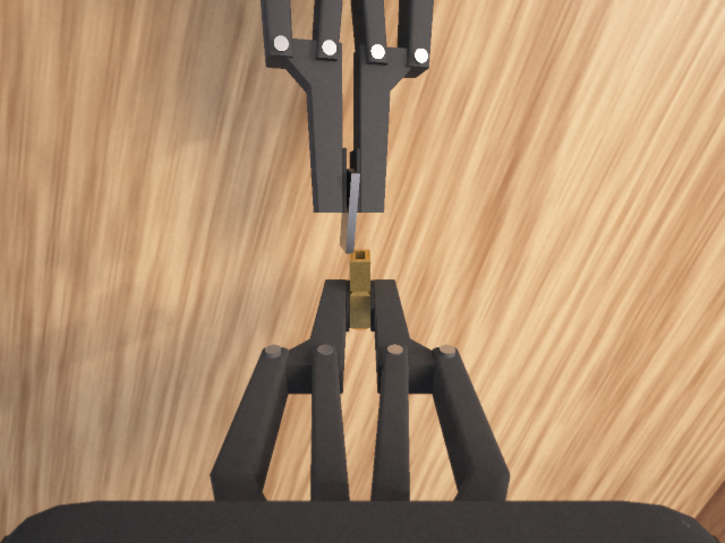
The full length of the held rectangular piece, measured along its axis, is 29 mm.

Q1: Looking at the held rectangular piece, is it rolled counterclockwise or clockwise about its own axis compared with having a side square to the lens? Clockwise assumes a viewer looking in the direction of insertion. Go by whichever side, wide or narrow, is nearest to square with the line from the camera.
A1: counterclockwise
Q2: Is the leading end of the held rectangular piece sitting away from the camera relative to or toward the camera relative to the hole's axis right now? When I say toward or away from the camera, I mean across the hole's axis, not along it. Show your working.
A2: Tip at [346, 249], hole at [360, 254]
Gap along the axis ≈ 3.3 mm
Pushed straight in, it lands at [346, 258]
Its miss has a component of 3.7 px toward the camera
Scale that way ≈ 0.94 px/mm
Offset = 3.7 / 0.94 = 3.9 mm
Answer: toward
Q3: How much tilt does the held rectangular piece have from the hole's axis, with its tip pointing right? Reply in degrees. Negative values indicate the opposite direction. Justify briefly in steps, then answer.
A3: Tip at [346, 249]
20 mm back along its center line: [350, 195]
If it were straight, that would be at [345, 195]
The difference has a component of 4.7 px right
At about 2.91 px/mm, that's 4.7 / 2.91 = 1.6 mm
Its back end leans asin(1.6 / 20) = 5° that way, so its tip points left
Answer: -5
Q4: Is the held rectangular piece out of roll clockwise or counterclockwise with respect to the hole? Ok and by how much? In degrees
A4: counterclockwise, 18°
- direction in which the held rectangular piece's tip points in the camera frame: [-0.08, 0.92, 0.39]
